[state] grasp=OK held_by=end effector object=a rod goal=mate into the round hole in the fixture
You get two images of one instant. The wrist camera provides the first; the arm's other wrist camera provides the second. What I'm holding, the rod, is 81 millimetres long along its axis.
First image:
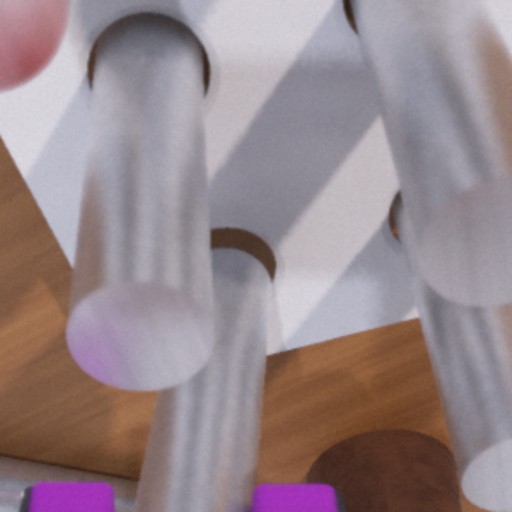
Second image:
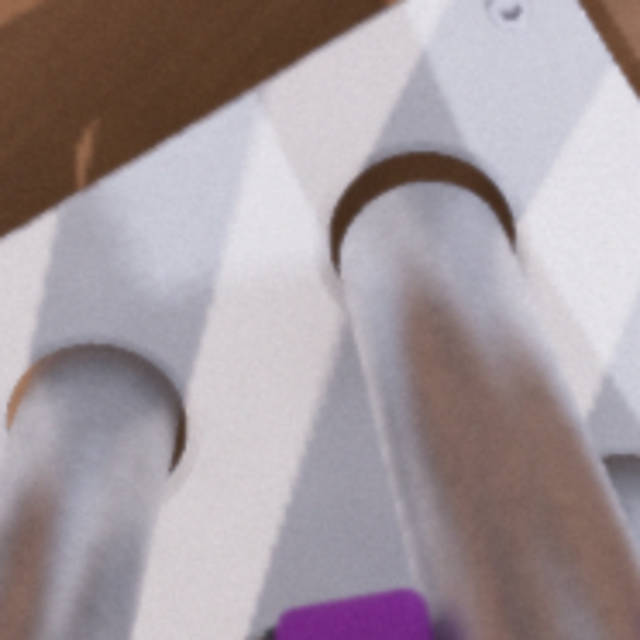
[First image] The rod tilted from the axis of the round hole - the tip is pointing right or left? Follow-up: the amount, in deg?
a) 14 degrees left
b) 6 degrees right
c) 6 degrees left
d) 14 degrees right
b
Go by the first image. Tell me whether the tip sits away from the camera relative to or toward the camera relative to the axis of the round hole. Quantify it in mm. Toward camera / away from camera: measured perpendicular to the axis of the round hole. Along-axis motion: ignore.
0.1 mm away
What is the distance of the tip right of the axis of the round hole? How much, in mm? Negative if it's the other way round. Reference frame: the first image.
-0.1
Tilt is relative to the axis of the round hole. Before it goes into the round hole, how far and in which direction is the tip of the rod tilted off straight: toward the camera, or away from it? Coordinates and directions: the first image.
6° away from the camera
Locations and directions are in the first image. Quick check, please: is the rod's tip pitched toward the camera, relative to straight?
No
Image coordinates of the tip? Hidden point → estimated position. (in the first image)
[225, 287]
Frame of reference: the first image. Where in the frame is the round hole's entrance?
[225, 273]
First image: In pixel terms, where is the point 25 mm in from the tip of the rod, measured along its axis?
[212, 378]
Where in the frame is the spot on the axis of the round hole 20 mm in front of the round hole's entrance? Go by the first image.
[229, 351]
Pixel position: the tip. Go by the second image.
[423, 258]
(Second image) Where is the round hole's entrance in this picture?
[422, 243]
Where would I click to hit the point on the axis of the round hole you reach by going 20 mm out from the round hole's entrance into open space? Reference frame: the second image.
[426, 336]
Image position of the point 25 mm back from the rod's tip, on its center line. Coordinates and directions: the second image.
[470, 400]
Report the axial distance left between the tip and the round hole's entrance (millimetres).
3.8
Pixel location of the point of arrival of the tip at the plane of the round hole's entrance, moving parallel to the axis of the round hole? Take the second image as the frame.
[422, 242]
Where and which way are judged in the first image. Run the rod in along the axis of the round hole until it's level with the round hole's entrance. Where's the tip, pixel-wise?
[224, 274]
